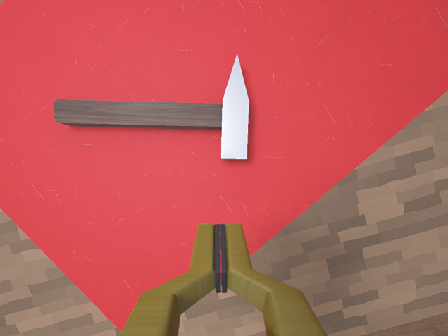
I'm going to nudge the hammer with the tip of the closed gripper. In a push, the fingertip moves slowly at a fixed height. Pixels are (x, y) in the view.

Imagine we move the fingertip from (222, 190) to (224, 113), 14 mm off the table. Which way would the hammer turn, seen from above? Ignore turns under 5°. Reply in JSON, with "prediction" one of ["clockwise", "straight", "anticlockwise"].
{"prediction": "straight"}
